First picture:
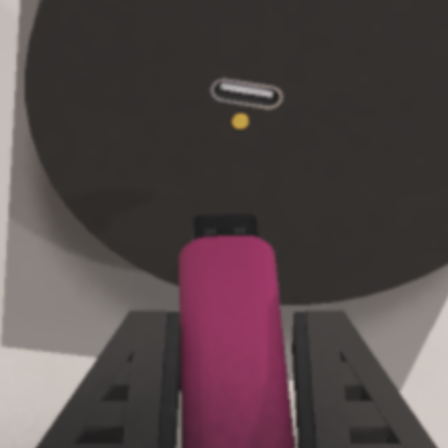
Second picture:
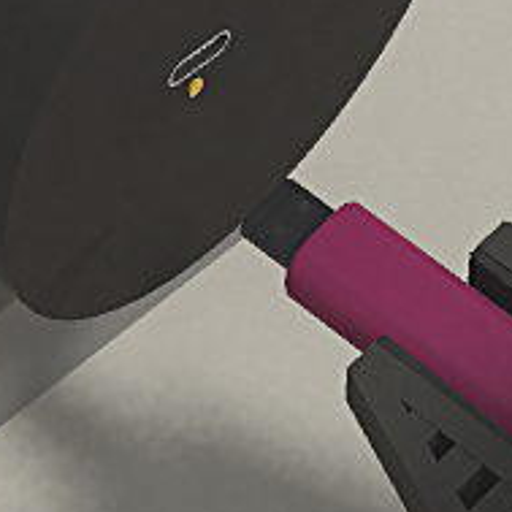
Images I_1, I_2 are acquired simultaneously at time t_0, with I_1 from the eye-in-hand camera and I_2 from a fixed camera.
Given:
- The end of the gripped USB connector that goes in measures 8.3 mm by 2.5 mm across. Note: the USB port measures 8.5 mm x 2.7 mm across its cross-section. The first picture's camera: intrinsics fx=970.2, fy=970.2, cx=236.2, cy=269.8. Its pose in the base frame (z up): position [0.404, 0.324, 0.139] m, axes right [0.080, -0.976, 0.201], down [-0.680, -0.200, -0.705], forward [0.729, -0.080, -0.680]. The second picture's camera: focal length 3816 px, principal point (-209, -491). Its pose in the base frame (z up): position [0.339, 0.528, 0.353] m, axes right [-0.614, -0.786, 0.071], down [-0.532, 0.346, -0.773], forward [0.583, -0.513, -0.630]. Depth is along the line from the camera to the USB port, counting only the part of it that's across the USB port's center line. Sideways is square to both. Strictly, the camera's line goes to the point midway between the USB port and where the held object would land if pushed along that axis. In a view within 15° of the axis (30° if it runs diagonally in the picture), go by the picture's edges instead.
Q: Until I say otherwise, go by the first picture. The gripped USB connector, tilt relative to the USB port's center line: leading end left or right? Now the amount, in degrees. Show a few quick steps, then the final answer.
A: Leading end at (224, 220)
30 mm back along its center line: (236, 414)
If it were straight, that would be at (227, 410)
The difference has a component of 9.2 px right
At about 9.59 px/mm, that's 9.2 / 9.59 = 1.0 mm
Its tail end leans asin(1.0 / 30) = 2° that way, so its leading end points left
Final answer: Left, 2°
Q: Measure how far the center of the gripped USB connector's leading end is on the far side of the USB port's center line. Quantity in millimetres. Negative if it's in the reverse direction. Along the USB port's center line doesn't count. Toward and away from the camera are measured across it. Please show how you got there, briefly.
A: The first picture: leading end at (224, 220), USB port at (246, 93)
The second picture: leading end at (264, 205), USB port at (199, 58)
Let g be the gap along the axis, d the offset away from the first picture's camera, and s the offset to the right in the first picture
s ≈ -3.4 mm
In the first picture it looks 15.5 mm out along the axis: 0.56 g + 0.83 d + 0.02 s = 15.5
In the second picture it looks 14.0 mm out along the axis: 0.93 g + 0.34 d + 0.16 s = 14.0
Solving: g = 11.7 mm, d = 10.9 mm
Final answer: +10.9
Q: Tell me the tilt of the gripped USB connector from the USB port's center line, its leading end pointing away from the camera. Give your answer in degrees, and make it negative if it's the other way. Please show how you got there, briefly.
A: If it were straight, the gripped USB connector would be seen about 41° from end-on
It's seen about 43° from end-on
Its tail end leans 43 - 41 = 2° away from the camera, so its leading end points towards the camera
Final answer: -2
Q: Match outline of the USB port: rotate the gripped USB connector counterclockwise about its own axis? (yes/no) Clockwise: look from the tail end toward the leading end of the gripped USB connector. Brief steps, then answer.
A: Across its leading end, its midline runs from (191, 221) to (256, 219)
Matched to the USB port, that would run from (192, 216) to (255, 224)
So it's rolled about 12° counterclockwise
Final answer: No
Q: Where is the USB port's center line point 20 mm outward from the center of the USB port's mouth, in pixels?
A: (251, 194)
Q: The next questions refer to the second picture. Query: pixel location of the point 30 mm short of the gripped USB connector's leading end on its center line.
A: (504, 385)
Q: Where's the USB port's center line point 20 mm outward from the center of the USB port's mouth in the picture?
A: (352, 174)
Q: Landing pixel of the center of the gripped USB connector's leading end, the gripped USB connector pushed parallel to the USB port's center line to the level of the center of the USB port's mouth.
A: (178, 138)
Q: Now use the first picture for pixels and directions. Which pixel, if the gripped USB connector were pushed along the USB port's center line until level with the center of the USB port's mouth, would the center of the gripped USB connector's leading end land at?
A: (223, 163)
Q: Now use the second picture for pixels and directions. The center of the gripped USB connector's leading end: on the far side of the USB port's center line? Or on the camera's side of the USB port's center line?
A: Far side
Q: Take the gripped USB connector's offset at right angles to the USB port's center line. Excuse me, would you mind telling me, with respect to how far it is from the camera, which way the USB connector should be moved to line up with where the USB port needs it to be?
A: Nearer the camera
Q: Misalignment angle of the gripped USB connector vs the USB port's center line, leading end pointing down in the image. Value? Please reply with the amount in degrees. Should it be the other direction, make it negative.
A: +1
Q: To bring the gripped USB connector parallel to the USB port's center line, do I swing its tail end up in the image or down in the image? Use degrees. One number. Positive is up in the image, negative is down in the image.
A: -1
